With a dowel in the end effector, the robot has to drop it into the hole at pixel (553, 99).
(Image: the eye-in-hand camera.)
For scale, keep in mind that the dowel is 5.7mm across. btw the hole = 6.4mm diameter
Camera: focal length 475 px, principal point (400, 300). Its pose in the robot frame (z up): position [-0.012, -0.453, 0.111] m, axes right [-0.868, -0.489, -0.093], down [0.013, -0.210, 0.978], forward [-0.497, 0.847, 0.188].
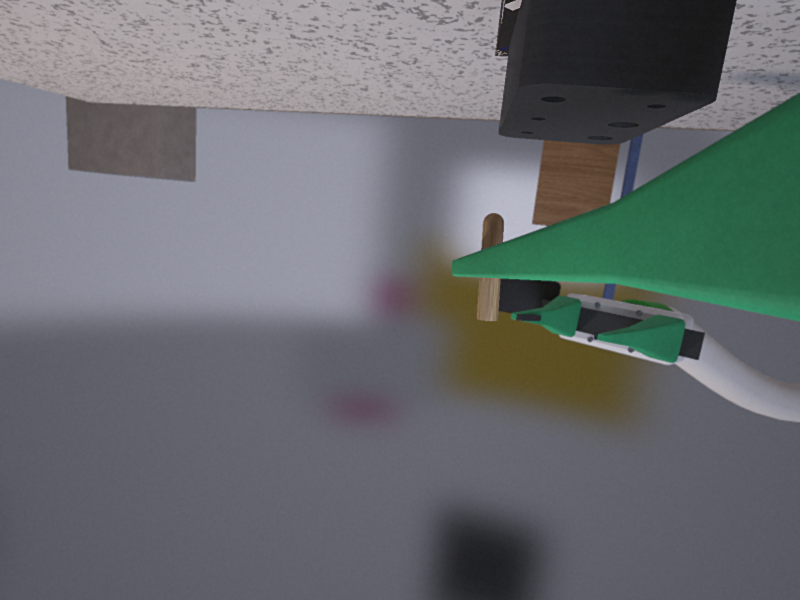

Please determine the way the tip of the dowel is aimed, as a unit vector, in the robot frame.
[-0.01, 0.11, -0.99]
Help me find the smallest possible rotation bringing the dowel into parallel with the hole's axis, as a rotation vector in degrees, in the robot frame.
[-6, -1, 0]
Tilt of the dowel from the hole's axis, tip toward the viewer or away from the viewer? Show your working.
If it were straight, the dowel would be seen about 89° from end-on
It's seen about 84° from end-on
Its tail end leans 89 - 84 = 5° toward the viewer, so its tip points away from the viewer
Answer: Away
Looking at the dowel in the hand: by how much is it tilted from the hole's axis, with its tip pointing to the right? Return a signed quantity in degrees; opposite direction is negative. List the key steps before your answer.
Tip at (494, 213)
20 mm back along its center line: (489, 286)
If it were straight, that would be at (484, 285)
The difference has a component of 5.0 px to the right
At about 3.68 px/mm, that's 5.0 / 3.68 = 1.4 mm
Its tail end leans asin(1.4 / 20) = 4° that way, so its tip points to the left
Answer: -4
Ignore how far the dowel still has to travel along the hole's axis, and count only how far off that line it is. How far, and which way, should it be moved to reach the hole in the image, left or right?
11.3 mm right
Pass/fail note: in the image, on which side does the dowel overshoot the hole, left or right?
Left
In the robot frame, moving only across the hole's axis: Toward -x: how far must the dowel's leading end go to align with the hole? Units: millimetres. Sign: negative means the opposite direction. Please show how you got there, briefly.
Move to the right ≈ 11.3 mm, along [-0.73, -0.68, 0.00]
Move away from the viewer ≈ 6.1 mm, along [-0.68, 0.73, 0.00]
x: 11.3 × -0.73 + 6.1 × -0.68 = -12.4 mm
Answer: 12.4
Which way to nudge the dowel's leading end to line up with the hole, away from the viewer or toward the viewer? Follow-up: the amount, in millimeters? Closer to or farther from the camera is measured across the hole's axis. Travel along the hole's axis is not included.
Away, 6.1 mm
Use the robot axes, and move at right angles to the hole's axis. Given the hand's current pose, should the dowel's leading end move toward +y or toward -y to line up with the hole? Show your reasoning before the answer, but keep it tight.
Move to the right ≈ 11.3 mm, along [-0.73, -0.68, 0.00]
Move away from the viewer ≈ 6.1 mm, along [-0.68, 0.73, 0.00]
y: 11.3 × -0.68 + 6.1 × 0.73 = -3.2 mm
Answer: -y
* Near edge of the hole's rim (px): (554, 96)
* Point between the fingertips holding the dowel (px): (477, 269)
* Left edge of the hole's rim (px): (540, 98)
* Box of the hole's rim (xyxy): [540, 96, 566, 102]
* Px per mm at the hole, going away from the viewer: 1.0
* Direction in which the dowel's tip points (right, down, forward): [0.05, -0.99, -0.09]
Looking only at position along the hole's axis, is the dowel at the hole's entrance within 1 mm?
No
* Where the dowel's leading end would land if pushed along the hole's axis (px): (509, 91)
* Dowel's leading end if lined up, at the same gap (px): (536, 217)
